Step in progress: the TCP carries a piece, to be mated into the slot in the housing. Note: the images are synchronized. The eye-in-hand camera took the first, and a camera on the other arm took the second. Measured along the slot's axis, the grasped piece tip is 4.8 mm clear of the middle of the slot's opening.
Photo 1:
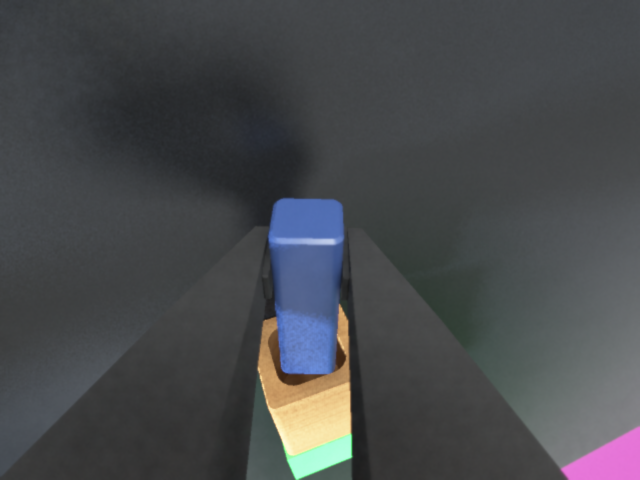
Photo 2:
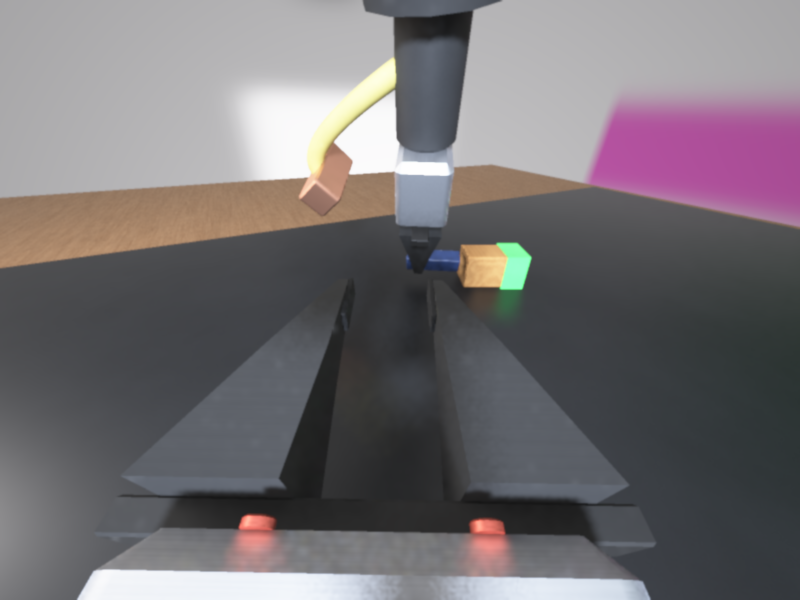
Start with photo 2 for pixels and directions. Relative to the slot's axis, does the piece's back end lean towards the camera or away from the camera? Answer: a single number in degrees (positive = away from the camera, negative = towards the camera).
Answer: 6
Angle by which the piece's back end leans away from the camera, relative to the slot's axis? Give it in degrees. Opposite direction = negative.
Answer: 6
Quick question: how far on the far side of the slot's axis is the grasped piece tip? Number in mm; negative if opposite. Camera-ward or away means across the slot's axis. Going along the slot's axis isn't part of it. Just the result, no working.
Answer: -2
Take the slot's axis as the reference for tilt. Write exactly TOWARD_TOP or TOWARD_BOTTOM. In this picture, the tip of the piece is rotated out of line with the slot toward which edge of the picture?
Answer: TOWARD_BOTTOM
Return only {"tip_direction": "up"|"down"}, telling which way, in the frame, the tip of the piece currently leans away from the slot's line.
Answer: {"tip_direction": "down"}
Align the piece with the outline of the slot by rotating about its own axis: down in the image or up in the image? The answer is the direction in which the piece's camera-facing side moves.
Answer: Up
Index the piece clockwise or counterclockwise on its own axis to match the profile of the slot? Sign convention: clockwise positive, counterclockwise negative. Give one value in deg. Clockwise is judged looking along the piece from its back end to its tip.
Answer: -20
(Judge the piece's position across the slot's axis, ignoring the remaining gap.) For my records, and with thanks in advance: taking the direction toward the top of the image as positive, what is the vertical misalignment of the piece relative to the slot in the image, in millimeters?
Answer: +4 mm
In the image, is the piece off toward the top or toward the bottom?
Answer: Top
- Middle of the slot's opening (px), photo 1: [306, 348]
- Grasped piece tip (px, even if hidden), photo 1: [308, 352]
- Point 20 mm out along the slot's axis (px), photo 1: [297, 311]
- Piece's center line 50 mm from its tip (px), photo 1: [307, 228]
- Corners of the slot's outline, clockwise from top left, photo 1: [264, 332], [327, 311], [351, 365], [281, 391]
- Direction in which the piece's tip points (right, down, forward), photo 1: [-0.01, 0.74, 0.68]
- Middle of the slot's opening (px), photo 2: [462, 265]
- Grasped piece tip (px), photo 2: [458, 261]
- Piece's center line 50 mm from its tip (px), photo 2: [410, 259]
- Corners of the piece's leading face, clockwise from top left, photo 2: [459, 251], [460, 261], [457, 271], [457, 261]
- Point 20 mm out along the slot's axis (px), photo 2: [443, 265]
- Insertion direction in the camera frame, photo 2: [1.00, 0.00, 0.05]
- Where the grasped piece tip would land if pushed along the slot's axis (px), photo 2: [463, 261]
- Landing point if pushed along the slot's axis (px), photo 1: [310, 359]
